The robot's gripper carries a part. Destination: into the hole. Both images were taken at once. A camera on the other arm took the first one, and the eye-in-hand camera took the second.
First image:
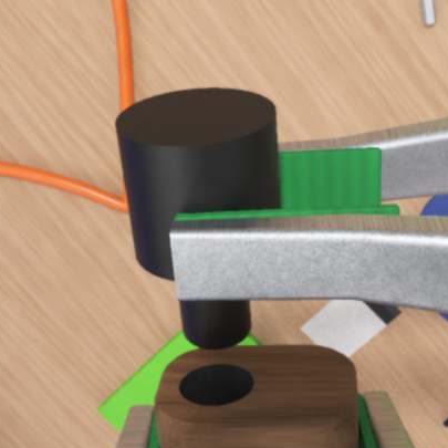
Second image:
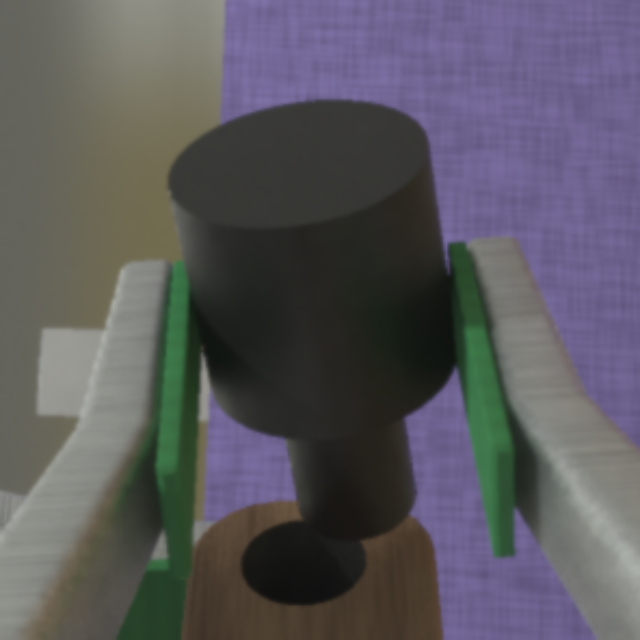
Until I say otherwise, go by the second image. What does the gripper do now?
Tilt the part's back end 5° right, pivoting on its tip. Move the part 5.6 mm left. Then guide it straight in.
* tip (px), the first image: (217, 330)
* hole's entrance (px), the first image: (216, 384)
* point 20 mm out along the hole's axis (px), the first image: (205, 273)
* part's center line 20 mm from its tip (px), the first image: (206, 221)
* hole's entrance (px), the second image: (303, 561)
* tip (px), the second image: (358, 502)
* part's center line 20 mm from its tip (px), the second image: (326, 325)
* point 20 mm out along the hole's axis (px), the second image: (289, 388)
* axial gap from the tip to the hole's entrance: 6.8 mm
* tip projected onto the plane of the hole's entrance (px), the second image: (361, 559)
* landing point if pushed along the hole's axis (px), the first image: (220, 365)

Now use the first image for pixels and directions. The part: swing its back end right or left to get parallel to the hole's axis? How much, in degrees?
0°
